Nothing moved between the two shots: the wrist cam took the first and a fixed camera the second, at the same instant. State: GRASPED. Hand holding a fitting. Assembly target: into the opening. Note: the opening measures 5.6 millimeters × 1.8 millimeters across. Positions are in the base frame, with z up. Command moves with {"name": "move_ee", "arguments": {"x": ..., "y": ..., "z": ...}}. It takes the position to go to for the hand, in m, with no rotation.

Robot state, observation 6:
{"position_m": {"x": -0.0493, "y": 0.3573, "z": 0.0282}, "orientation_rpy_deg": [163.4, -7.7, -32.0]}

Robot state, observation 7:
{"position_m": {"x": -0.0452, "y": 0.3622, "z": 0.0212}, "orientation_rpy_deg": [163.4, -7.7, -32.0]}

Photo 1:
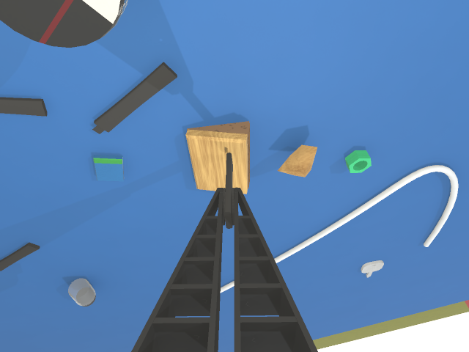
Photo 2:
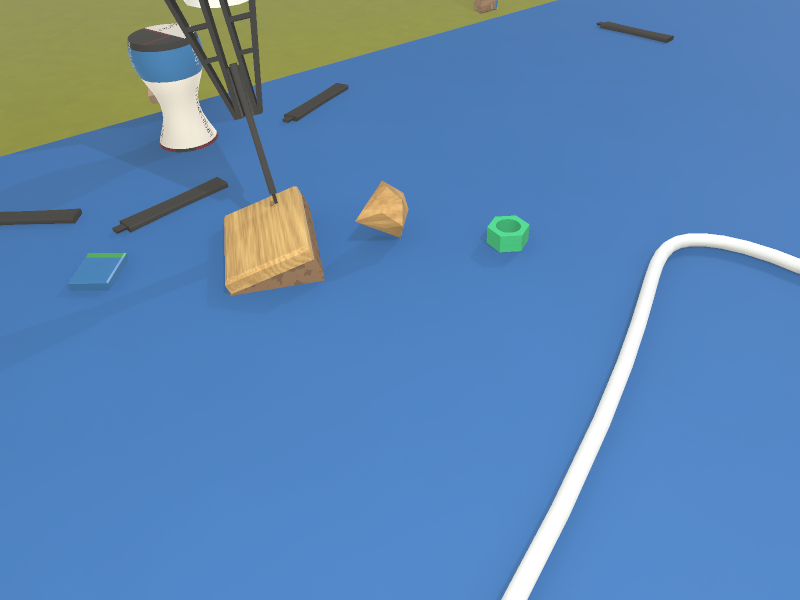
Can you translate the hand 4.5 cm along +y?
{"name": "move_ee", "arguments": {"x": -0.0452, "y": 0.4072, "z": 0.0212}}

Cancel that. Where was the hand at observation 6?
{"x": -0.0493, "y": 0.3573, "z": 0.0282}

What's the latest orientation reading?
[163.4, -7.7, -32.0]
